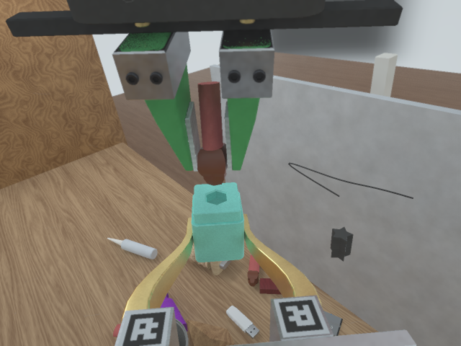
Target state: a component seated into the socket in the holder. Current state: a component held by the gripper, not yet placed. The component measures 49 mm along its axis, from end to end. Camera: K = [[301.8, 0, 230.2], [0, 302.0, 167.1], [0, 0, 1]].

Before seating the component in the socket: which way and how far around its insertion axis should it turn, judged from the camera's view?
counterclockwise 12°
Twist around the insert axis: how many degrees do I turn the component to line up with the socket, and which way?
12°, counterclockwise
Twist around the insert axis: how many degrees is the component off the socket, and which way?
12°, clockwise
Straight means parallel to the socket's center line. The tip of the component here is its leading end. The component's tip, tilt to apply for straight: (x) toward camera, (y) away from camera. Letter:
y
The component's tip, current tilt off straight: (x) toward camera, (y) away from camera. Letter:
x
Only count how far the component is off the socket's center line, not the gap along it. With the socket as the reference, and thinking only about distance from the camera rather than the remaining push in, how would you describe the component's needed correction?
Further from the camera
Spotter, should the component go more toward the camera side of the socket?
No
